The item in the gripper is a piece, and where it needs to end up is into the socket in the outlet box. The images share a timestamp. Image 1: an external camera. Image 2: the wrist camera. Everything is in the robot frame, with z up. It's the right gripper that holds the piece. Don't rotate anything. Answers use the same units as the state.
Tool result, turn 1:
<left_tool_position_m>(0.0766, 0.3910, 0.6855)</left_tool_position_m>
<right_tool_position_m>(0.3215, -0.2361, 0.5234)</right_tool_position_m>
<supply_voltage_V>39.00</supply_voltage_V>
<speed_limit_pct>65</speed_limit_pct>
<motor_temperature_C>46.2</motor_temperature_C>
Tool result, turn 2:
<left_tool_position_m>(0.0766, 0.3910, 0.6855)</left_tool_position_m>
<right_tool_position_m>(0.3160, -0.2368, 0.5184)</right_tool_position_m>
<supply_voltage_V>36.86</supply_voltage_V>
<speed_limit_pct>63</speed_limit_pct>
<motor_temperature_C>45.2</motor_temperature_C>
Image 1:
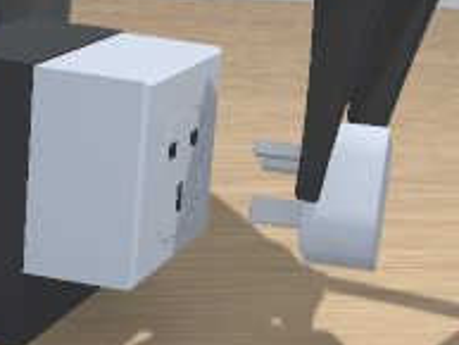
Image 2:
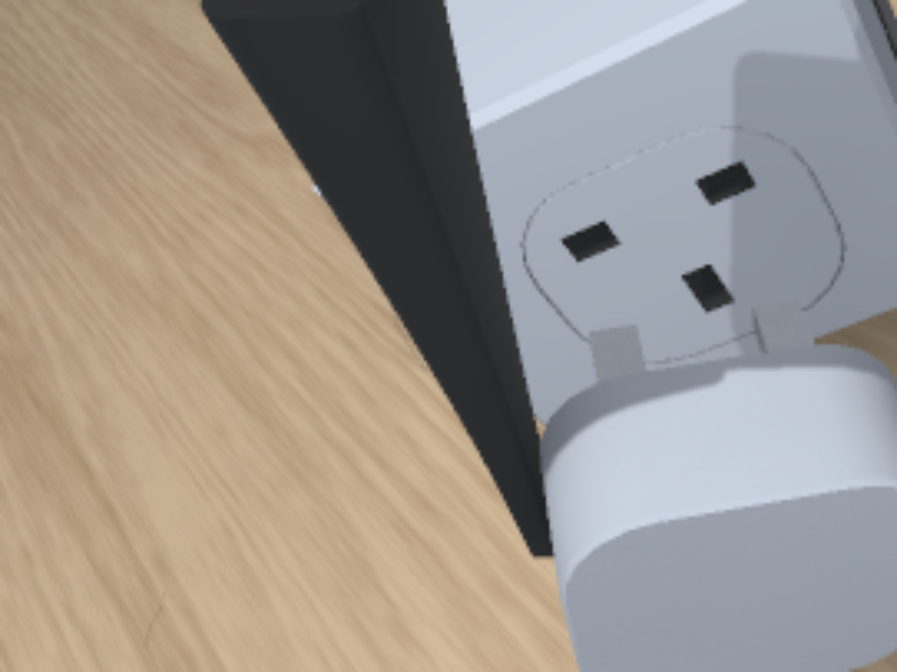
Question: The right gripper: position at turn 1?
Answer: (0.3215, -0.2361, 0.5234)
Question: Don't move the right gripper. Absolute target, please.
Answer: (0.3160, -0.2368, 0.5184)
